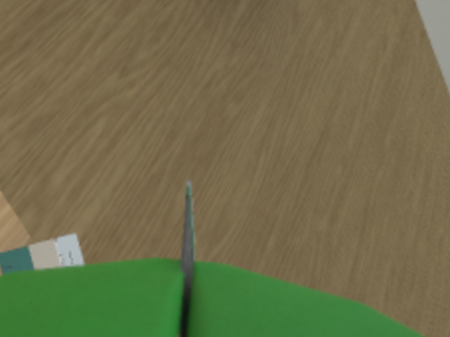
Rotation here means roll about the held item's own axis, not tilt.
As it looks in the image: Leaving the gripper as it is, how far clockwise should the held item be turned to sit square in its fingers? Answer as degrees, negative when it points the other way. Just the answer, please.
+8
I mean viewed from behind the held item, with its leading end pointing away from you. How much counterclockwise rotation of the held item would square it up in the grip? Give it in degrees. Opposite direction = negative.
-8
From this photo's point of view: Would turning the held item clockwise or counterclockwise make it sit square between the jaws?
clockwise
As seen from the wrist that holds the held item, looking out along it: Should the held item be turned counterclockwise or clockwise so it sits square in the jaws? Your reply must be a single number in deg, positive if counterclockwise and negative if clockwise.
-8
